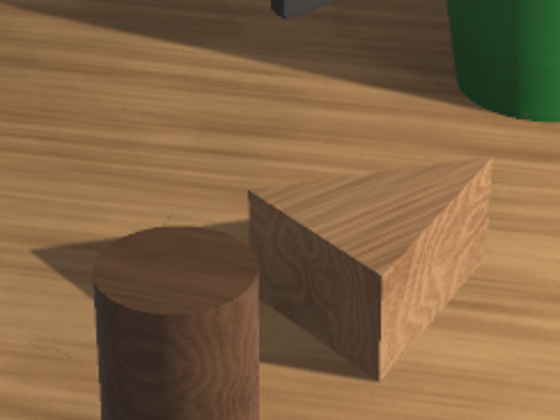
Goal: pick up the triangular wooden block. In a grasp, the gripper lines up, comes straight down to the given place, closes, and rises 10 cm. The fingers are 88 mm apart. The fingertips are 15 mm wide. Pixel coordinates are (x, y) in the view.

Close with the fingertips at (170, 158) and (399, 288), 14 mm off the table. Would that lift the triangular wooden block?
No
